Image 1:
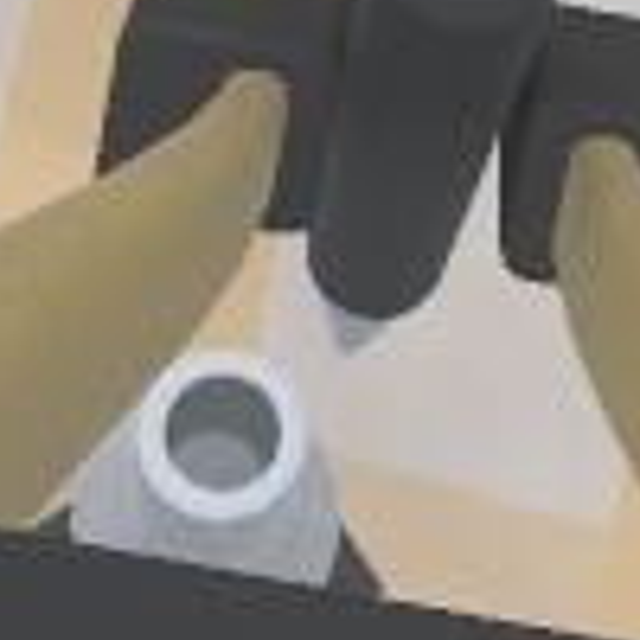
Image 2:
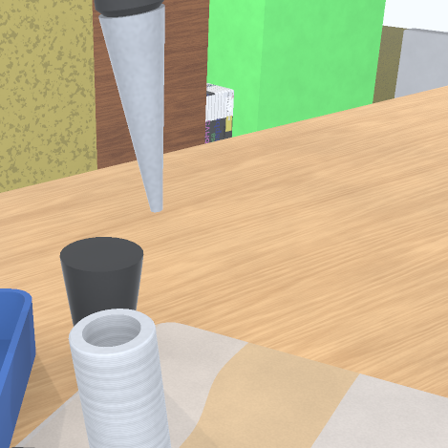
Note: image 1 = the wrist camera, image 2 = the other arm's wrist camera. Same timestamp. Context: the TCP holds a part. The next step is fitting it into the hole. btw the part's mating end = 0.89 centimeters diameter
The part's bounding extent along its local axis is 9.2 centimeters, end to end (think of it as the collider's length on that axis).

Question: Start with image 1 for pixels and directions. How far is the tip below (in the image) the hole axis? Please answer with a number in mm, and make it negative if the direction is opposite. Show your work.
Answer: Tip at [348, 344], hole at [222, 432]
Gap along the axis ≈ 20.1 mm
Pushed straight in, it lands at [330, 392]
Its miss has a component of 42.5 px up in the image
Scale that way ≈ 12.0 px/mm
Offset = 42.5 / 12.0 = 3.5 mm
Final answer: -3.5
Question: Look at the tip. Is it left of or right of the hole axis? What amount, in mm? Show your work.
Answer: Tip at [348, 344], hole at [222, 432]
Gap along the axis ≈ 20.1 mm
Pushed straight in, it lands at [330, 392]
Its miss has a component of 107.1 px right
Scale that way ≈ 11.96 px/mm
Offset = 107.1 / 11.96 = 9.0 mm
Final answer: right, 9.0 mm
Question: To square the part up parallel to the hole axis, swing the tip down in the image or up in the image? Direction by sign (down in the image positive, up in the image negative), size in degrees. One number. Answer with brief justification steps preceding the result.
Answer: Tip at [348, 344]
50 mm back along its center line: [400, 168]
If it were straight, that would be at [409, 179]
The difference has a component of 10.4 px up in the image
At about 16.1 px/mm, that's 10.4 / 16.1 = 0.6 mm
Its rear end leans asin(0.6 / 50) = 1° that way, so its tip points down in the image
Final answer: -1
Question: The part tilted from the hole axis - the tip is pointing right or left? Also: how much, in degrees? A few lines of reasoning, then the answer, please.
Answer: Tip at [348, 344]
50 mm back along its center line: [400, 168]
If it were straight, that would be at [409, 179]
The difference has a component of 8.7 px left
At about 16.49 px/mm, that's 8.7 / 16.49 = 0.5 mm
Its rear end leans asin(0.5 / 50) = 1° that way, so its tip points right
Final answer: right, 1°
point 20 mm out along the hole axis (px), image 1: [230, 388]
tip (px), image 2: [156, 209]
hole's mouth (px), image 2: [111, 330]
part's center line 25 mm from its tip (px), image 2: [135, 40]
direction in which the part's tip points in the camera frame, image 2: [0.17, 0.88, 0.44]
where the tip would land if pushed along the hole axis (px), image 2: [170, 323]
